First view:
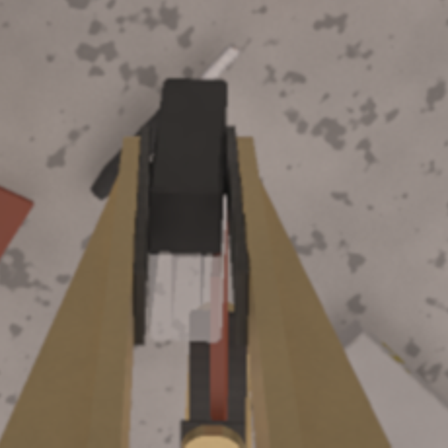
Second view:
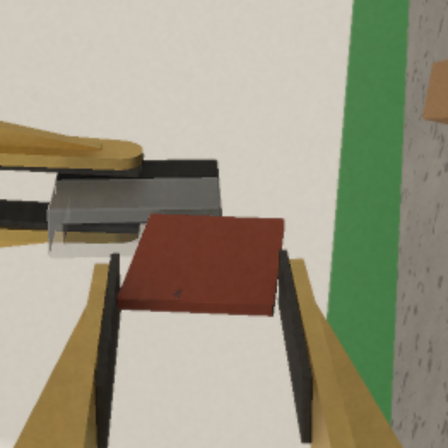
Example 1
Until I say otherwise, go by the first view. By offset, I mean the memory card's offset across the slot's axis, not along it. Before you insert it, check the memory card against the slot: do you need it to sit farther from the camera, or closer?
Closer
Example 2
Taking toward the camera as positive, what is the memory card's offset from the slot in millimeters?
-15 mm
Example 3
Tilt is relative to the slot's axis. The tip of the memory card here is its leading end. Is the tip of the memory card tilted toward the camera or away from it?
away
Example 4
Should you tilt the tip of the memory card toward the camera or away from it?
toward
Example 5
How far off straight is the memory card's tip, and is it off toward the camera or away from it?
8°, away from the camera
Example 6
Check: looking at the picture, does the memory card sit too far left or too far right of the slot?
Too far right
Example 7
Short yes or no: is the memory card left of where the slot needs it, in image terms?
No
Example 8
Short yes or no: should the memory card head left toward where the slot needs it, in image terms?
Yes
